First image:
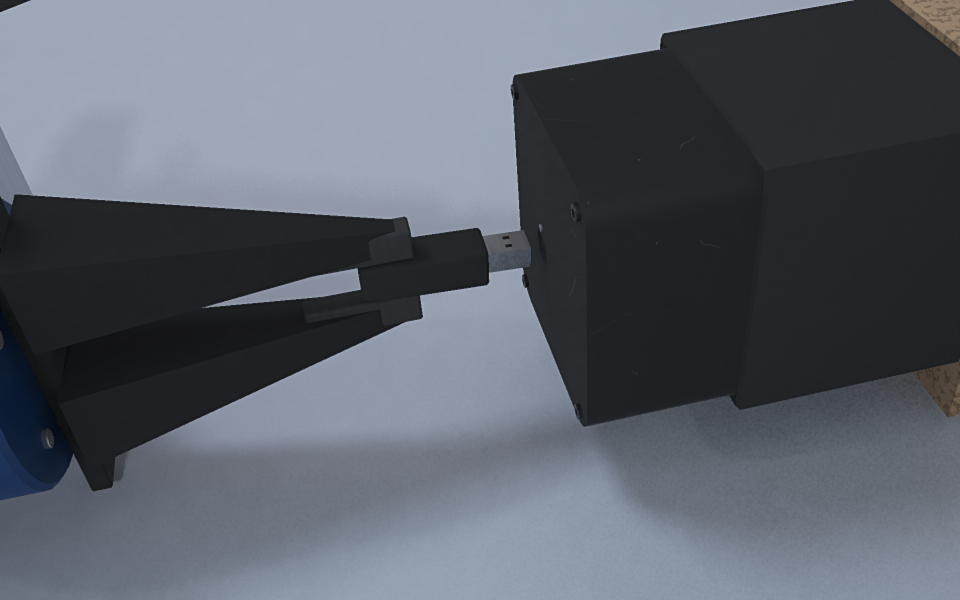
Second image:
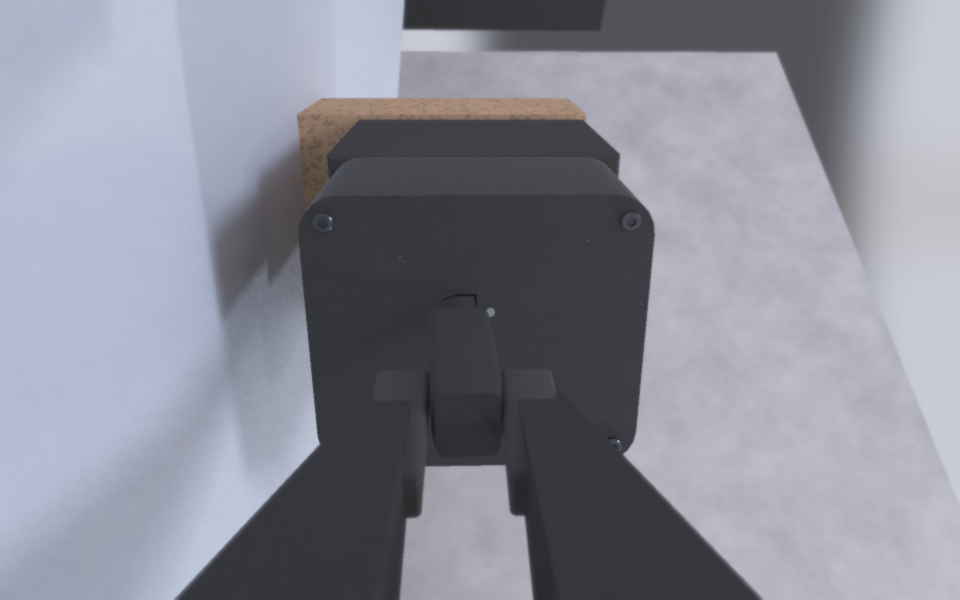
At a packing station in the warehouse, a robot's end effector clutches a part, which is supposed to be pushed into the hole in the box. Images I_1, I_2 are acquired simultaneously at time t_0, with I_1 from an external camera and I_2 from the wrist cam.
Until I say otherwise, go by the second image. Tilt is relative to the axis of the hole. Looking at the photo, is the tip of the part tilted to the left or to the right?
To the left.
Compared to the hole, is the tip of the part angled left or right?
Left.
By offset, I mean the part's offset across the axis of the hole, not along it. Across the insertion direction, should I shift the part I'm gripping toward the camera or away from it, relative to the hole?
I should shift it away from the camera.
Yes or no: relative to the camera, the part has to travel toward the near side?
No
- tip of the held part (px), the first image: (528, 249)
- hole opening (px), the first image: (542, 247)
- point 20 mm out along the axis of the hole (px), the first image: (469, 262)
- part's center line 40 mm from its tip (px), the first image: (379, 271)
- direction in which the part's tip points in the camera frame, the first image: [0.98, -0.15, 0.14]
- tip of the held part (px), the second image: (456, 313)
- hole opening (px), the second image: (459, 312)
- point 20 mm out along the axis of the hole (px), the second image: (459, 353)
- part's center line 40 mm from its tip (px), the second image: (466, 408)
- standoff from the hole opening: 3.6 mm
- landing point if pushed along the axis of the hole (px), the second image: (456, 307)
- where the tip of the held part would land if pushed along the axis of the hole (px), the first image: (541, 246)
